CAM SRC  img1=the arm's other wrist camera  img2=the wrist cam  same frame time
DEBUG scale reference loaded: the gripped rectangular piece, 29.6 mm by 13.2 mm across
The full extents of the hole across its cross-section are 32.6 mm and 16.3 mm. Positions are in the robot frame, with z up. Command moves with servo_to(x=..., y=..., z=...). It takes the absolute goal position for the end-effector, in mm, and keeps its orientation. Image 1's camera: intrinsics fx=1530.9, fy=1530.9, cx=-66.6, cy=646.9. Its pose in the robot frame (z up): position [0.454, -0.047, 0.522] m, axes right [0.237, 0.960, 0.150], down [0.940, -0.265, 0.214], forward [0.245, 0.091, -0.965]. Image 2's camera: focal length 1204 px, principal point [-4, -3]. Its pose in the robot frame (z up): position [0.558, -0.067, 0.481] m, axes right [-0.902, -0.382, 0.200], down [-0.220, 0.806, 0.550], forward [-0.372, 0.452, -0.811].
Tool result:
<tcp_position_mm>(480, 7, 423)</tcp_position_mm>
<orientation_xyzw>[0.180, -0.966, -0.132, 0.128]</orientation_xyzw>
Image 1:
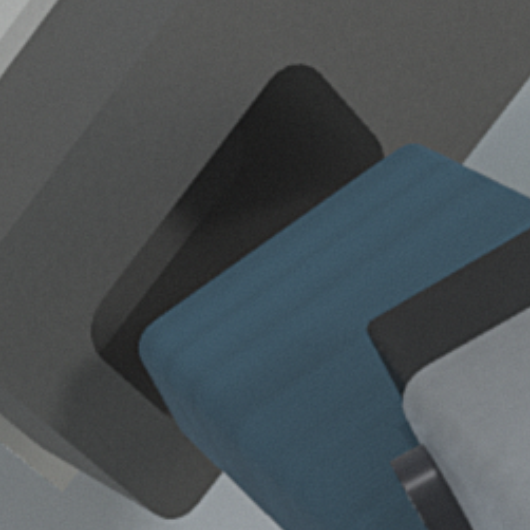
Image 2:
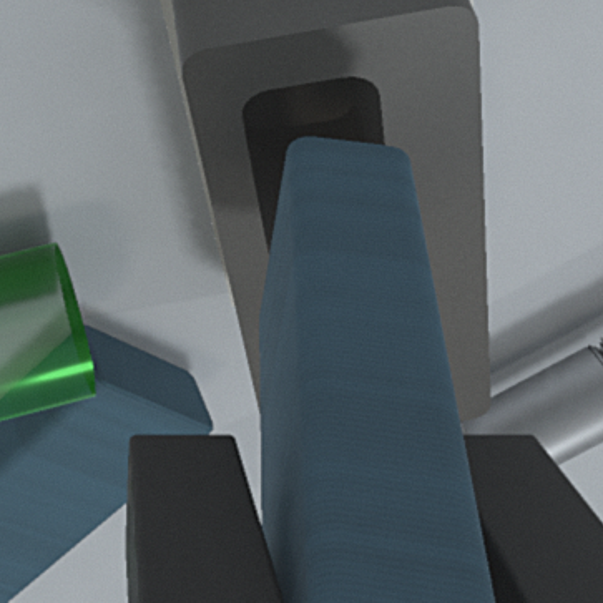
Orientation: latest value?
[0.180, -0.966, -0.132, 0.128]
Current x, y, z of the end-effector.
(480, 7, 423)
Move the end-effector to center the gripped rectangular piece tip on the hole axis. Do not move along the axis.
servo_to(x=478, y=9, z=423)
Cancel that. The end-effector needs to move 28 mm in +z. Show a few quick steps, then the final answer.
Now at (480, 7, 423)
Move by (0, 0, 28)
x: 480 + 0 = 480
y: 7 + 0 = 7
z: 423 + 28 = 451
Answer: servo_to(x=480, y=7, z=451)
